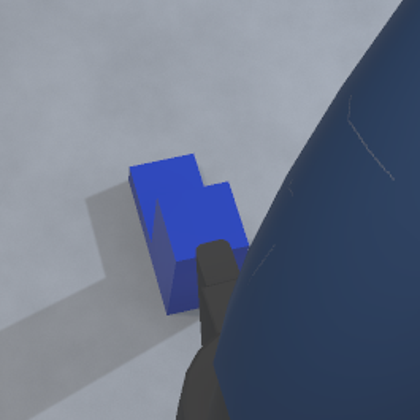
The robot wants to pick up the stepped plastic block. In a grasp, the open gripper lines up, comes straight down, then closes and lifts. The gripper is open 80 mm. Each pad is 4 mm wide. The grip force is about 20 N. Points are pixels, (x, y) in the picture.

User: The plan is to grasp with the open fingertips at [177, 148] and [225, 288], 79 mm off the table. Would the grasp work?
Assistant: No.
